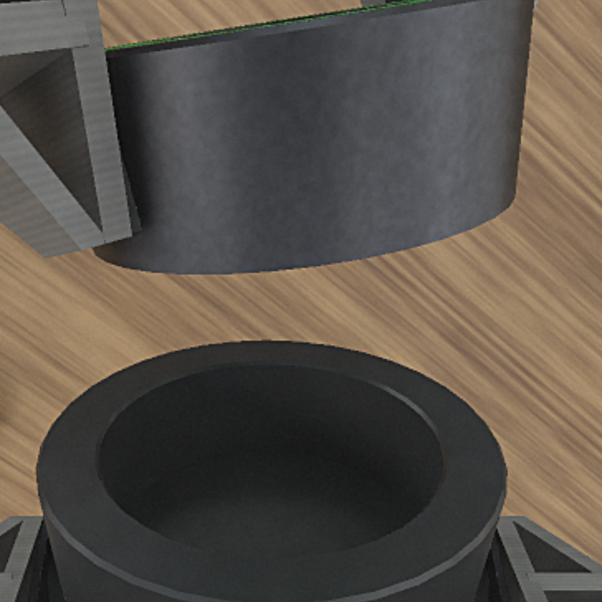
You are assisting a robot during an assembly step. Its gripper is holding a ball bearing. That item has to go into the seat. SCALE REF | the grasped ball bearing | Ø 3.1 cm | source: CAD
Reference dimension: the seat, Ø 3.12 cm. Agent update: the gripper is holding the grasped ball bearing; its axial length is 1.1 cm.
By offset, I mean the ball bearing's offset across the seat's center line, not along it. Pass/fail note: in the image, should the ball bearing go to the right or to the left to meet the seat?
To the left
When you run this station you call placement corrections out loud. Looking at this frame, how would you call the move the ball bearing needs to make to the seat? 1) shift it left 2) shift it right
1
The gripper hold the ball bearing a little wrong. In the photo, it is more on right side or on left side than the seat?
Right side
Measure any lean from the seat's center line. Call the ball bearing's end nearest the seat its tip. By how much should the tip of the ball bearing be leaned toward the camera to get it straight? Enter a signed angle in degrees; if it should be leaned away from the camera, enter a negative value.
-6°
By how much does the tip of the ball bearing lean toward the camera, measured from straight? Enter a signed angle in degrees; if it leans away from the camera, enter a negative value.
6°
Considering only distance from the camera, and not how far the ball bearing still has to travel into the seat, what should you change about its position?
Move it closer to the camera
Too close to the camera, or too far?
Too far.
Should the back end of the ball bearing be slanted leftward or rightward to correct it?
It should be slanted rightward.
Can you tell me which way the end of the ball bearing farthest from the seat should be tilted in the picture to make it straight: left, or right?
Right
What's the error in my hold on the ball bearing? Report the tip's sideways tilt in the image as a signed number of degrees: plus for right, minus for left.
7°
